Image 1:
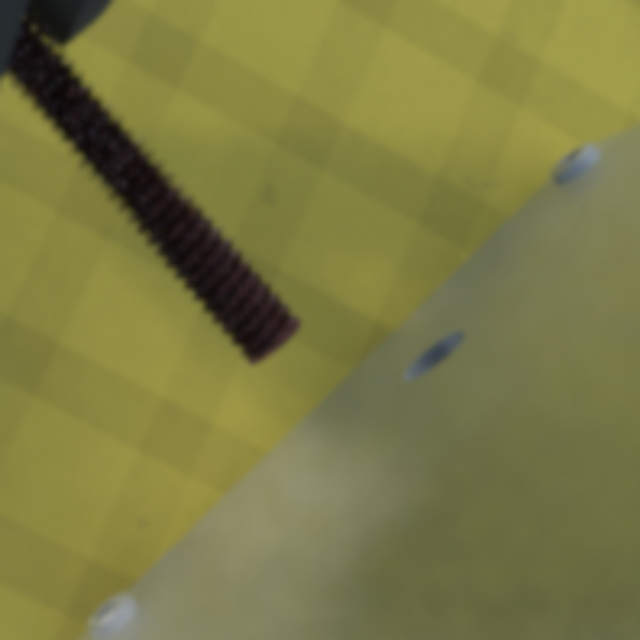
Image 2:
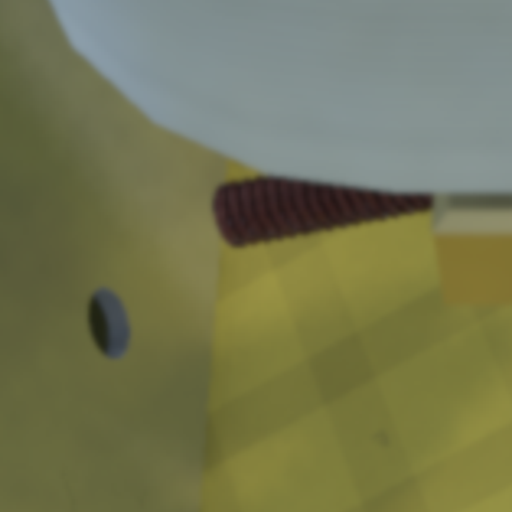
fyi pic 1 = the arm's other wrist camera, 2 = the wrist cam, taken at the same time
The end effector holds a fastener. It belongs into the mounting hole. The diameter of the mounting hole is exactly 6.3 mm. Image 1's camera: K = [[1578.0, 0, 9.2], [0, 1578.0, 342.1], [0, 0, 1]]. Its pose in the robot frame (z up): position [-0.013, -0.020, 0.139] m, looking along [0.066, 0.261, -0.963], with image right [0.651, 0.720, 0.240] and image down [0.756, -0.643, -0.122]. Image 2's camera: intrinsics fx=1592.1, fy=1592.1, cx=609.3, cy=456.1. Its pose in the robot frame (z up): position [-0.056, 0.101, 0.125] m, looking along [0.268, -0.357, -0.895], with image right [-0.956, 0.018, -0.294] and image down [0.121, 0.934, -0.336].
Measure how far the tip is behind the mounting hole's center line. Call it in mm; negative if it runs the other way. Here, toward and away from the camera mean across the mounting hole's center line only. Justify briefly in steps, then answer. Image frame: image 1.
Image 1: tip at (276, 343), mounting hole at (434, 355)
Image 2: tip at (228, 216), mounting hole at (109, 323)
Let g be the gap along the axis, d the offset away from image 1's camera, and s the offset to the right in image 1
s ≈ -9.5 mm
In image 1 it looks 8.9 mm out along the axis: 0.97 g + 0.24 d + 0.01 s = 8.9
In image 2 it looks -7.6 mm across the axis (down is positive): 0.81 d + 0.59 s = -7.6
Solving: g = 9.9 mm, d = -2.5 mm
So: -2.5
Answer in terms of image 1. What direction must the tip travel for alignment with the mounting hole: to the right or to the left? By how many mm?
9.5 mm right
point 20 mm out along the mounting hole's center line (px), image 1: (284, 177)
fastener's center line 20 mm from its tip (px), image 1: (121, 165)
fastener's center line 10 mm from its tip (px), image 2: (331, 196)
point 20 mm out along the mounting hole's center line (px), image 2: (318, 289)
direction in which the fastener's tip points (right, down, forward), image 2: [-0.95, 0.13, 0.27]
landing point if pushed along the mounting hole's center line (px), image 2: (130, 233)
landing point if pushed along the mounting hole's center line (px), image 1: (350, 431)
